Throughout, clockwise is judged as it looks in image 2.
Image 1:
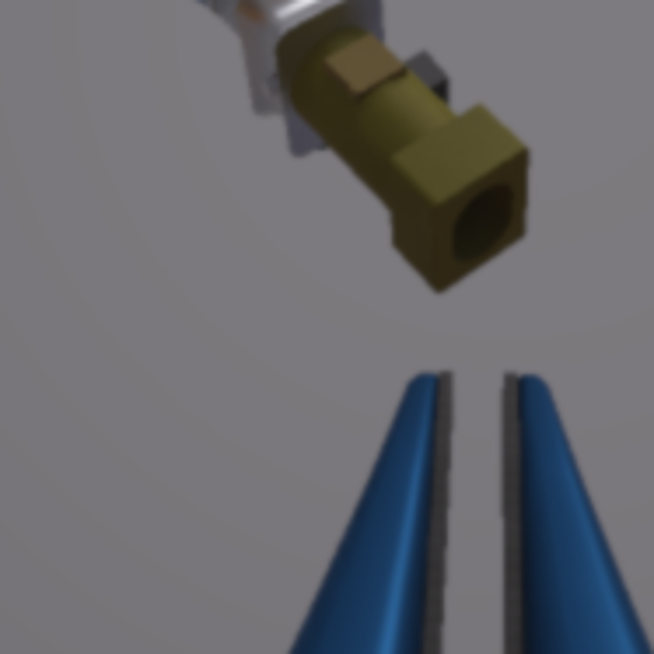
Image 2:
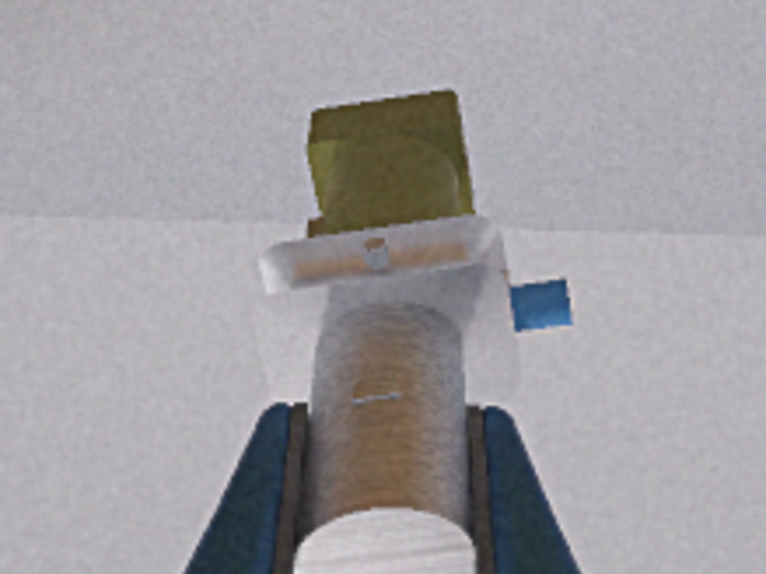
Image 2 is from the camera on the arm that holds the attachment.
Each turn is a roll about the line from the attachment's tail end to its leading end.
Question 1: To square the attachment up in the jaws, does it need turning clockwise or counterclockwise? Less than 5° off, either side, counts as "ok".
Clockwise
